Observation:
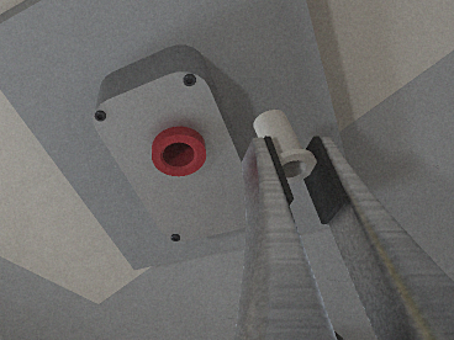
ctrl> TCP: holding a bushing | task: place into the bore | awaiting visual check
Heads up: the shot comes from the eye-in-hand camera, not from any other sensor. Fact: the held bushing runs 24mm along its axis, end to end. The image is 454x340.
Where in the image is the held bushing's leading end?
[269, 121]
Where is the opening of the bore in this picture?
[178, 156]
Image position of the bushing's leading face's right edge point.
[285, 117]
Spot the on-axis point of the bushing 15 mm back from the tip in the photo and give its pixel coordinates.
[283, 150]
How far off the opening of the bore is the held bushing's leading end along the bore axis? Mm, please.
7.3 mm
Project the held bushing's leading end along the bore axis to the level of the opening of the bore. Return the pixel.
[265, 110]
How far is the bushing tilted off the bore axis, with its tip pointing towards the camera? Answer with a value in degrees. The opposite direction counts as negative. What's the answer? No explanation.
+10
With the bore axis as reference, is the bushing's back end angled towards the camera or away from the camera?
Away
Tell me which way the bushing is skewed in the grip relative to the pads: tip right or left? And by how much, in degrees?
2° left
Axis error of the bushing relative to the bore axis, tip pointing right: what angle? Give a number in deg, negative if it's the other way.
-7
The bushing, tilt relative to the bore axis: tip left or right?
Left
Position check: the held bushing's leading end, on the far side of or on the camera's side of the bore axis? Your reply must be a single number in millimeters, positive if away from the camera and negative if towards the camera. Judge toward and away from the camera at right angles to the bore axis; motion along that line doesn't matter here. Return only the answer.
-14.8
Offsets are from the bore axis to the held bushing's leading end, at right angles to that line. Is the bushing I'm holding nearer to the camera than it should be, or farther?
It's nearer than it should be.
